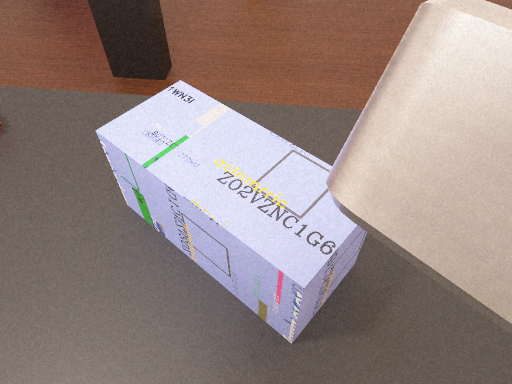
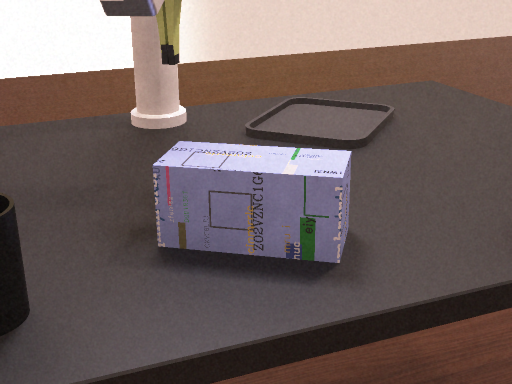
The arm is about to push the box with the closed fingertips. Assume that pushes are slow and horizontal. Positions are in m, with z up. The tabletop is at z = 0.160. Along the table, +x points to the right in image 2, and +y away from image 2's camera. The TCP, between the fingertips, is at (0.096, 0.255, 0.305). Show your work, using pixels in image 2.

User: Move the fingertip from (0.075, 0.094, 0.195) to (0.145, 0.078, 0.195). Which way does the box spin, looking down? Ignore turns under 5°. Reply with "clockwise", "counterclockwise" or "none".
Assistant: Center of mass: (254, 198)
Path: (138, 197) to (204, 202)
Looking along the push, its line passes 0.001 m right of the center of mass.
That leaves almost no lever to turn it.
Answer: none
